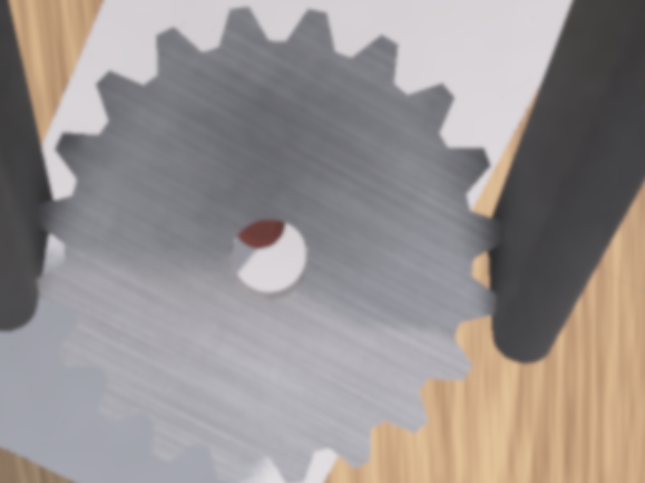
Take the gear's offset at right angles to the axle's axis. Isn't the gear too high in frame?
No
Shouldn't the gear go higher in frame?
Yes
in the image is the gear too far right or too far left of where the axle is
too far right
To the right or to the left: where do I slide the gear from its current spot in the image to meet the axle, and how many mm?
To the left, 1.3 mm
